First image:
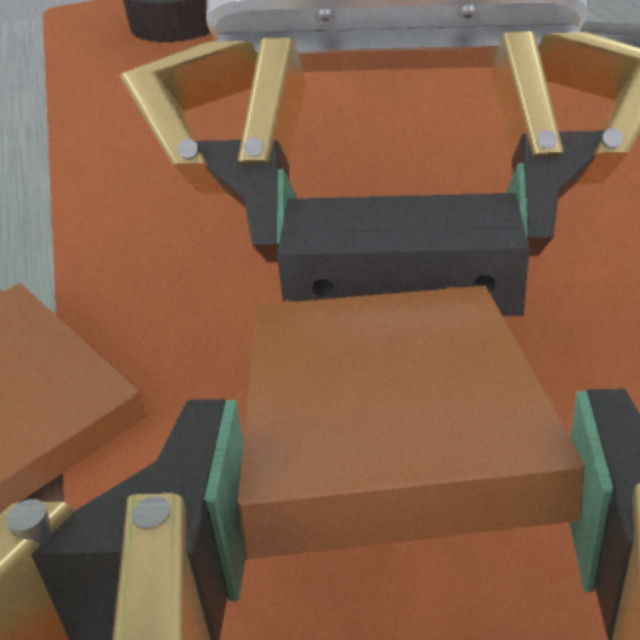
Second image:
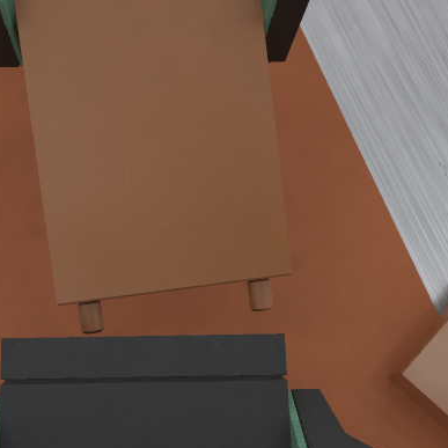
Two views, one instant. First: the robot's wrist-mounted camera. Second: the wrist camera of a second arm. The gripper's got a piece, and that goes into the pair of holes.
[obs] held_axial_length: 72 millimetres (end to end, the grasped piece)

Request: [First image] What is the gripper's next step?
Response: Swing the piece's rear end 6.1 degrees to the left and 14.8 degrees away from the viewer, pivoting on its leading end. Shift the piece 7.3 mm to the right and 1.3 mm toward the viewer. Then push it straight in.
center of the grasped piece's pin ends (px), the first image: (370, 302)
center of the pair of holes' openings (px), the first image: (403, 286)
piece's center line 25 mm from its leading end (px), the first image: (382, 355)
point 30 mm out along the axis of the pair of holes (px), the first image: (406, 381)
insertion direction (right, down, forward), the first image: [-0.01, -0.57, 0.82]
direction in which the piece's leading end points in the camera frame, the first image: [-0.12, -0.34, 0.93]
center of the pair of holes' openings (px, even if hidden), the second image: (142, 341)
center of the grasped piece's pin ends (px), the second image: (177, 321)
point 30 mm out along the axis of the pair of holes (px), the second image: (140, 202)
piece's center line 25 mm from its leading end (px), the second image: (162, 201)
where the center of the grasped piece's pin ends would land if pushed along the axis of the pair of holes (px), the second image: (178, 341)
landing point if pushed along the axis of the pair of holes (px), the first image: (371, 290)
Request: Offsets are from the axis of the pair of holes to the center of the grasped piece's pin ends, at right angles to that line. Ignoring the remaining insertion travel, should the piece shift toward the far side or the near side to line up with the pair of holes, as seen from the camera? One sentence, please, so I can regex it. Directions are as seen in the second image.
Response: It should shift toward the near side.
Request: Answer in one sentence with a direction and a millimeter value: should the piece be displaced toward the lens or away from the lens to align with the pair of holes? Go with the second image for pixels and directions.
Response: It should be displaced 1.3 mm toward the lens.
